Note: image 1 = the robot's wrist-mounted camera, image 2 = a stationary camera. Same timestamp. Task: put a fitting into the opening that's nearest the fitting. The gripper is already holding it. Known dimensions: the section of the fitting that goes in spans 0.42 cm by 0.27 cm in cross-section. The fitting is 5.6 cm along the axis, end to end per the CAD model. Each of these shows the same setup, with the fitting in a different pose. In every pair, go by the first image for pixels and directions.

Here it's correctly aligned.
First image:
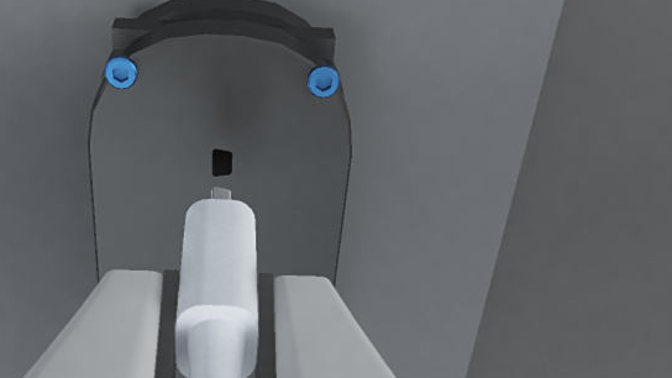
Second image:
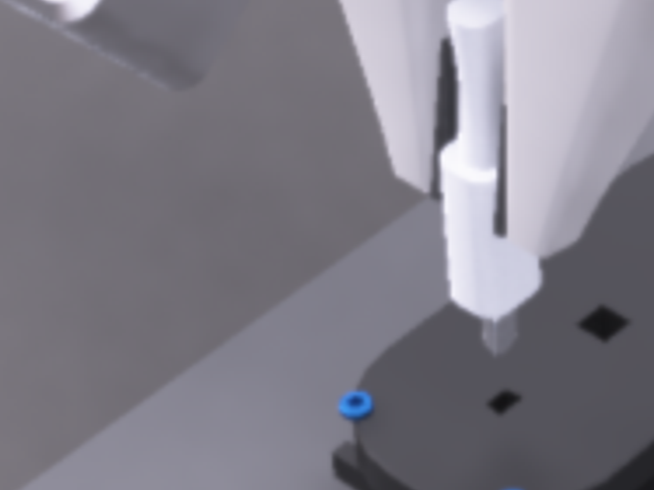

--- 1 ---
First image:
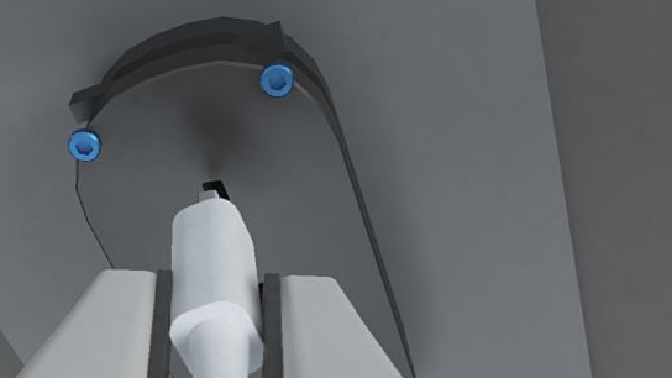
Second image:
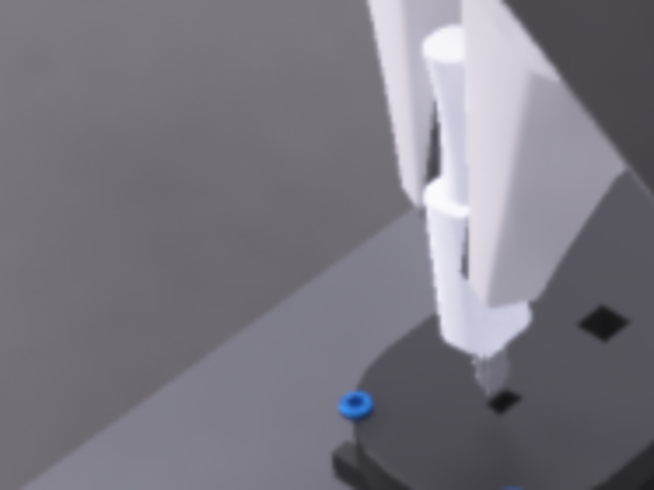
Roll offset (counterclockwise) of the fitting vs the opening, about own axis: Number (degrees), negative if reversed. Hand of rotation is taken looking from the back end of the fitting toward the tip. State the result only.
2

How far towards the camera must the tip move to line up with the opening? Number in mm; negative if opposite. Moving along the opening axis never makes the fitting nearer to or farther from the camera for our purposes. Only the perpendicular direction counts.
-1.6

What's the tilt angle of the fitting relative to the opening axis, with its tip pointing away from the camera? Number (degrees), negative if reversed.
1
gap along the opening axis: 3.5 mm

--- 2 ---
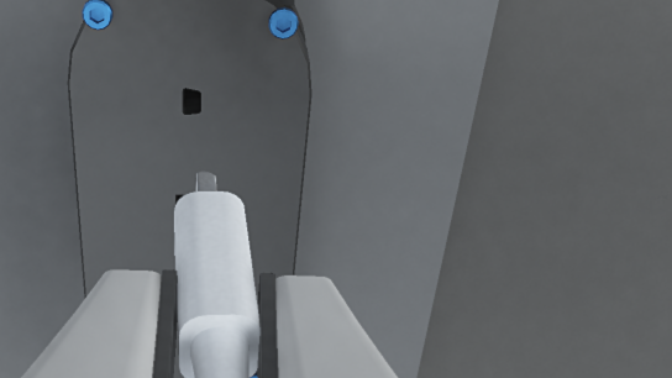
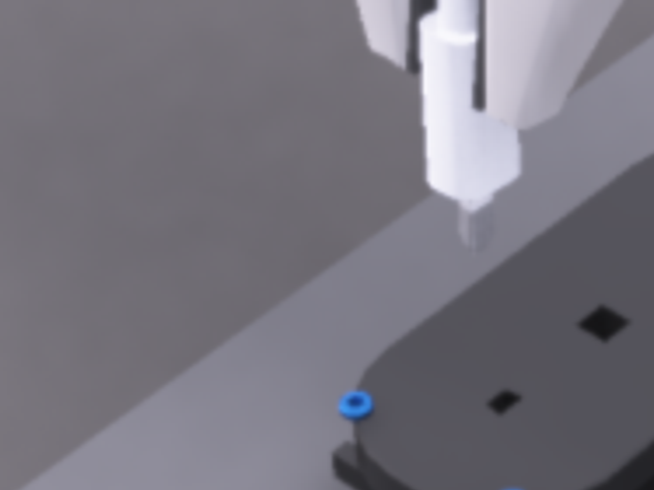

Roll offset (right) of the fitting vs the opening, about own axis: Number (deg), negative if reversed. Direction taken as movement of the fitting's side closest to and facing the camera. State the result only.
0

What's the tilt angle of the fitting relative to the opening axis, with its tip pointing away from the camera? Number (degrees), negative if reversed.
-6
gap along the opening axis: 25.2 mm

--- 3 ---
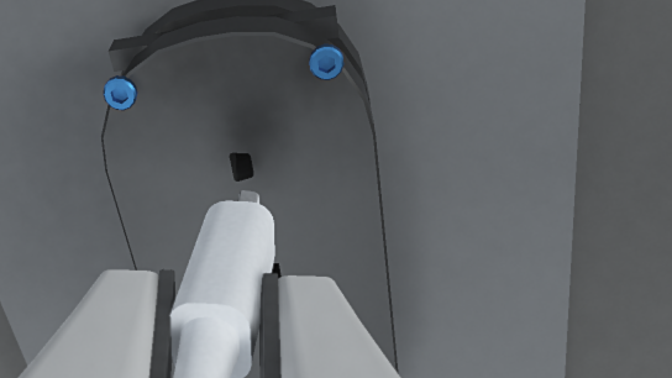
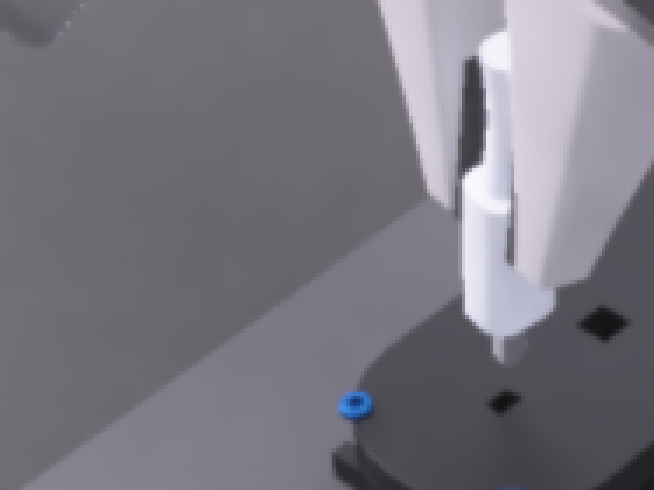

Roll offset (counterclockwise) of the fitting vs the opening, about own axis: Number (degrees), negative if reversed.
-8

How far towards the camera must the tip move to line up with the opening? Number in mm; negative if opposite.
2.3

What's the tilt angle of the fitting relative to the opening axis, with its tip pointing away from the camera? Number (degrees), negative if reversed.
0
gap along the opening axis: 4.5 mm
